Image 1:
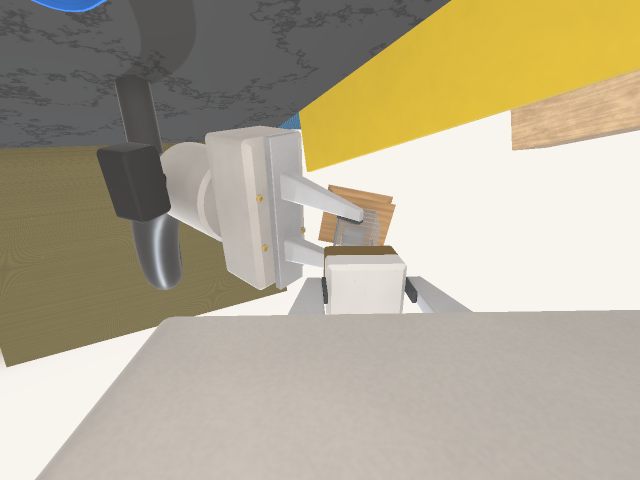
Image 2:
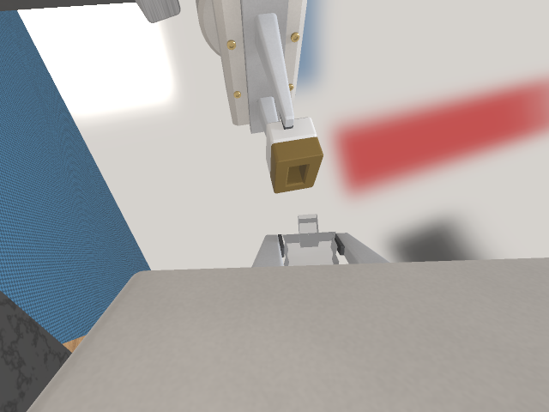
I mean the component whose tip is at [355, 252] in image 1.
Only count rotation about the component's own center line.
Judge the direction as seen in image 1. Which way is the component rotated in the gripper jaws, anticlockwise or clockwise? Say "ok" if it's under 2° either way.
Clockwise
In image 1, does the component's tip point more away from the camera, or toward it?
Toward
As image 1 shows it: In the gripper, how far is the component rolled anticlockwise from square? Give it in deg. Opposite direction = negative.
-10
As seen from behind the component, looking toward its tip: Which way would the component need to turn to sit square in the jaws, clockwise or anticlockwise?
Clockwise
